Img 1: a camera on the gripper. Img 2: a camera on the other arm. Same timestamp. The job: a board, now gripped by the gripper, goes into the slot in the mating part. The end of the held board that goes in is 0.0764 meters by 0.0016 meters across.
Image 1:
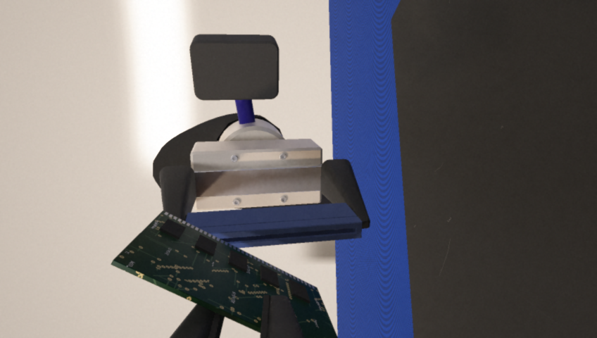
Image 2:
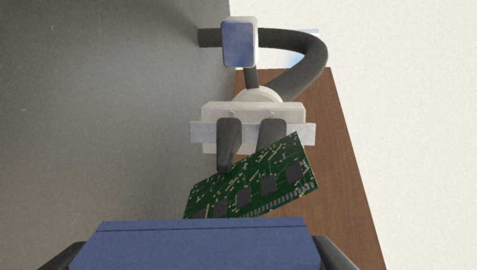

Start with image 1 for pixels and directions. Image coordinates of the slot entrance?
(276, 237)
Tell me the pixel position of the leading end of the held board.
(242, 251)
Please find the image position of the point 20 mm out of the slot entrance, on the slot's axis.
(282, 258)
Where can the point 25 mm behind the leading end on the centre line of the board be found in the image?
(241, 274)
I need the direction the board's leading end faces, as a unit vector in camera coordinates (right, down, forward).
[-0.14, -0.12, 0.98]
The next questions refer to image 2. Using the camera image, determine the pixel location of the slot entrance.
(203, 227)
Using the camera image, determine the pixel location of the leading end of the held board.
(240, 224)
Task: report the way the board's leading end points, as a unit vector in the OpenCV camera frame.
[-0.02, 0.41, -0.91]
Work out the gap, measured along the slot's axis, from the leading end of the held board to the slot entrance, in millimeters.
6.2
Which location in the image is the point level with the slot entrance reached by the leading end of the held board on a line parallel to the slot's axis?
(241, 232)
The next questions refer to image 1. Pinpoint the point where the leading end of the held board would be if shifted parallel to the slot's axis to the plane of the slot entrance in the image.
(241, 245)
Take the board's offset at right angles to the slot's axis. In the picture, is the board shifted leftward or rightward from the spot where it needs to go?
It's shifted leftward.
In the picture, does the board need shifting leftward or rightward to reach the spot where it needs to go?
It needs shifting rightward.
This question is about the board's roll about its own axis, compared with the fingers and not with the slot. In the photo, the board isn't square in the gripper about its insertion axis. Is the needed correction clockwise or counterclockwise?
Counterclockwise
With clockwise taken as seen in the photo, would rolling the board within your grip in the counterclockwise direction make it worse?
No
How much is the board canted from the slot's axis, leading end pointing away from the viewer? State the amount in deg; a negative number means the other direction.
9
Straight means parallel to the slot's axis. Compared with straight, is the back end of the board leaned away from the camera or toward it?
Toward the camera
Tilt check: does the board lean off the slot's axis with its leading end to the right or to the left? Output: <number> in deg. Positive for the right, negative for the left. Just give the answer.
2
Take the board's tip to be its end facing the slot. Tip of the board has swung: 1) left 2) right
2
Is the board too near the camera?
No
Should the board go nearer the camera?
Yes
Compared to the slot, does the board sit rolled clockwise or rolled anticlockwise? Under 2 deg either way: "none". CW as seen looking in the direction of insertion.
clockwise
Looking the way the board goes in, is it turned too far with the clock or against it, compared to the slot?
With it
